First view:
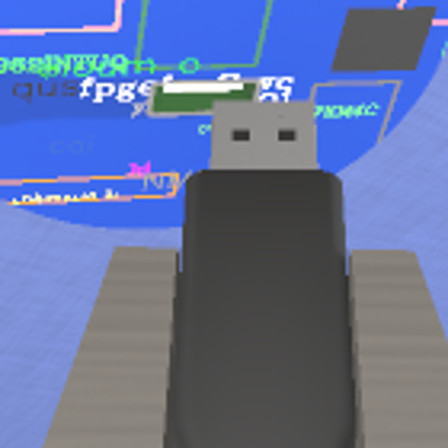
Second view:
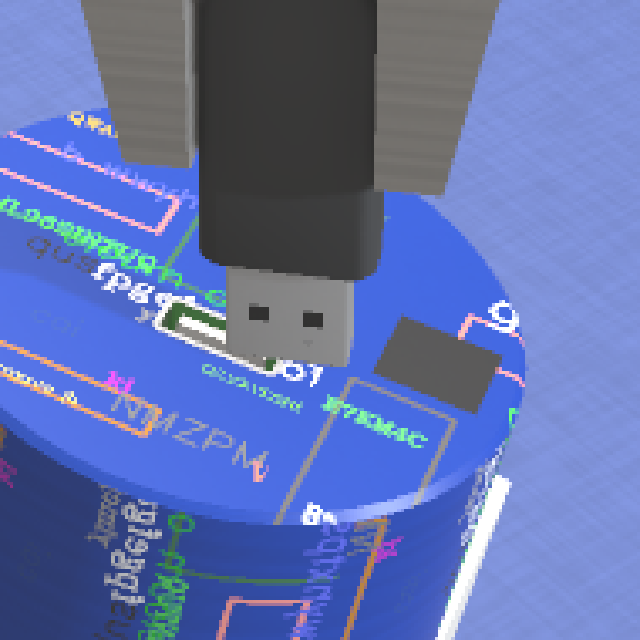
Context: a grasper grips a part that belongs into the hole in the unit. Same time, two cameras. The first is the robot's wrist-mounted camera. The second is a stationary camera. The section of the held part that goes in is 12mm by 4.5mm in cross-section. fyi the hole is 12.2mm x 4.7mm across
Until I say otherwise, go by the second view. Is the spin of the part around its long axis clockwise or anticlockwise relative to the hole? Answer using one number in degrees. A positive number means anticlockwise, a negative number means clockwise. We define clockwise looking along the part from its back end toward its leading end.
9.5

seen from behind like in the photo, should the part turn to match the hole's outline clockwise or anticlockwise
clockwise

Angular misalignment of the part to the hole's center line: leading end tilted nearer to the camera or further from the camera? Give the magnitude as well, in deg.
1.7 degrees nearer

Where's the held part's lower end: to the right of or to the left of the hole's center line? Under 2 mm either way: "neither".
Right

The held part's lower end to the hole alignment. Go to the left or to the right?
Left

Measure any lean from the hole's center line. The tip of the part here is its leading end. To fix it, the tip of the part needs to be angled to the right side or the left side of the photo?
It needs to be angled to the left side.

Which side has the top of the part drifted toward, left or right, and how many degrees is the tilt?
Left, 11.9°

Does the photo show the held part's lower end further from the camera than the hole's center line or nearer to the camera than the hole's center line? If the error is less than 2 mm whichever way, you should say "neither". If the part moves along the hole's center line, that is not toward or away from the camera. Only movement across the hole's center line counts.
neither
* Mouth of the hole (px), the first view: (204, 97)
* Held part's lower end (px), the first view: (263, 112)
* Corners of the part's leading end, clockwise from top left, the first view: (212, 98), (315, 99), (314, 125), (213, 124)
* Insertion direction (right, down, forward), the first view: [-0.16, -0.66, 0.73]
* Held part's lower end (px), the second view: (289, 348)
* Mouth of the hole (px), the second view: (222, 335)
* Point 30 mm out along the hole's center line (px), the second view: (284, 105)
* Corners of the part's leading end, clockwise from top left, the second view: (233, 327), (353, 342), (346, 369), (225, 354)
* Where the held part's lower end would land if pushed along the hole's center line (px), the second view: (284, 364)
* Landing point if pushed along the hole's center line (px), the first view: (259, 98)
